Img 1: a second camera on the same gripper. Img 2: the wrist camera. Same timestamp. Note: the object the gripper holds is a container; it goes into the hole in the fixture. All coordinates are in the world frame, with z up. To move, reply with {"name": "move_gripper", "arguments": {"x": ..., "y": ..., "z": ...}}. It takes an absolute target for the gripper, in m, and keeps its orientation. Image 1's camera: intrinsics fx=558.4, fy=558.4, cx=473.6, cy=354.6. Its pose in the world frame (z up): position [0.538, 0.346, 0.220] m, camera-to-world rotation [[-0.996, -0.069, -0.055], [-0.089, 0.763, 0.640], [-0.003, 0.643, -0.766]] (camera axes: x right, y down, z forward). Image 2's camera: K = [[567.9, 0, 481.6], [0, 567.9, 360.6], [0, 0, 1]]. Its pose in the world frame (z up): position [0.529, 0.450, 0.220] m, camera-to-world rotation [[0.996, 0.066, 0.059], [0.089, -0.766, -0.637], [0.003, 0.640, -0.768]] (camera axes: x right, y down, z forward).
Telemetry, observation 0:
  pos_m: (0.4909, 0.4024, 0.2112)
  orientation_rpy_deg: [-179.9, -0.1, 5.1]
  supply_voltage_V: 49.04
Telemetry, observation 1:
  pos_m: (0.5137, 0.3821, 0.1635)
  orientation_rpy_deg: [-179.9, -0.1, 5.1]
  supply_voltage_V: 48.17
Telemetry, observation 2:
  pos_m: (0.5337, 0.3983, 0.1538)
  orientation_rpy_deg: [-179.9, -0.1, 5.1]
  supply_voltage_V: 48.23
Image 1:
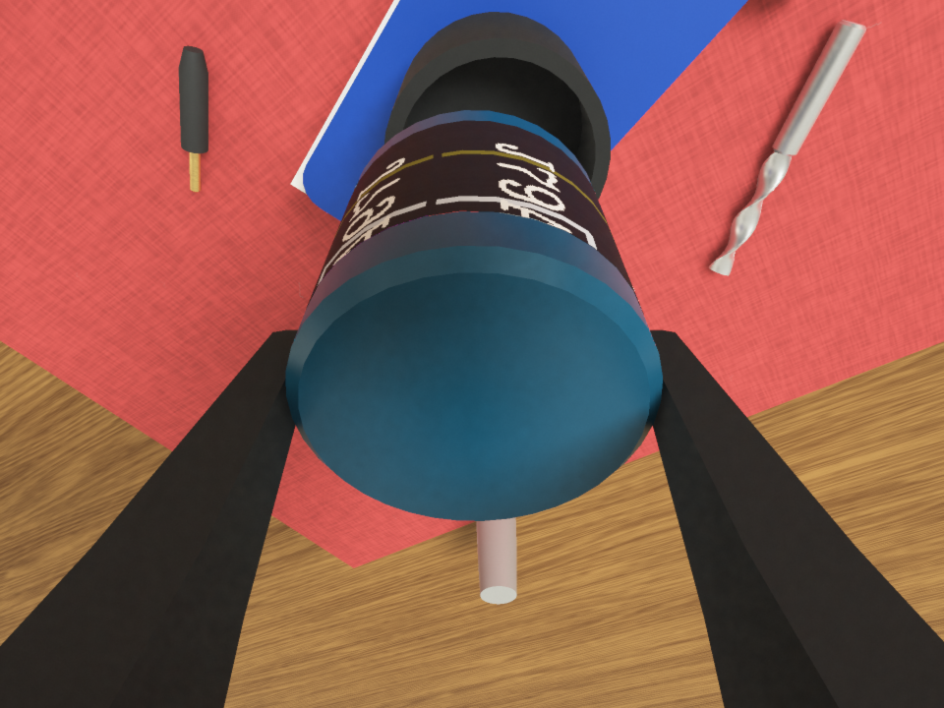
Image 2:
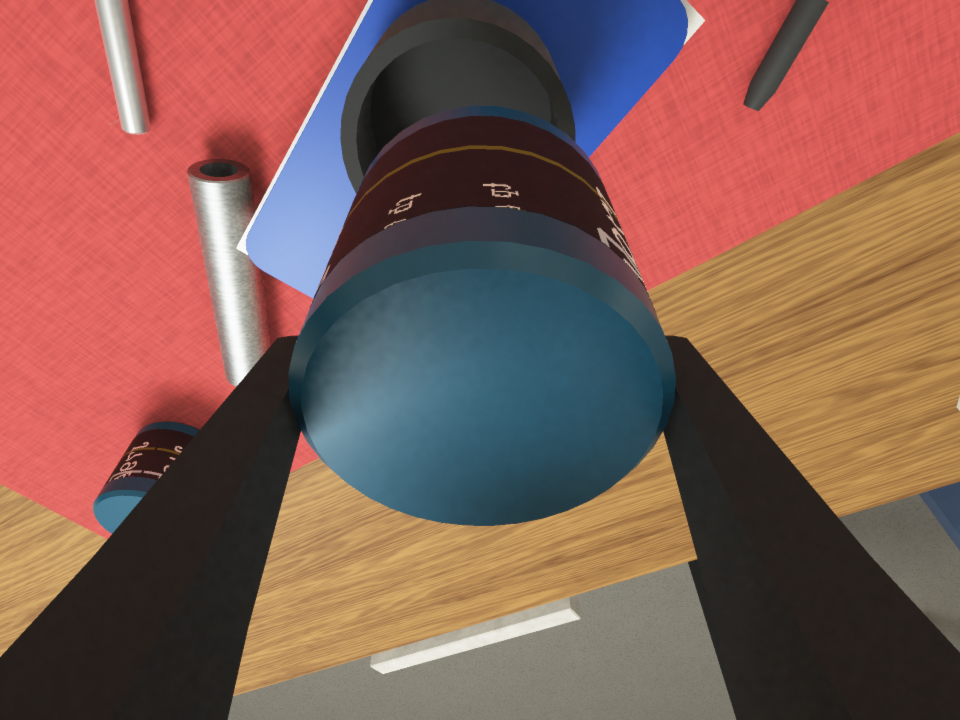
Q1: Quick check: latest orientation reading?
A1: [-179.9, -0.1, 5.1]
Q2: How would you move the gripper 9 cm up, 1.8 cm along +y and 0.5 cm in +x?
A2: {"name": "move_gripper", "arguments": {"x": 0.5387, "y": 0.4163, "z": 0.2438}}
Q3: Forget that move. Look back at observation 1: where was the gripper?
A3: (0.5137, 0.3821, 0.1635)
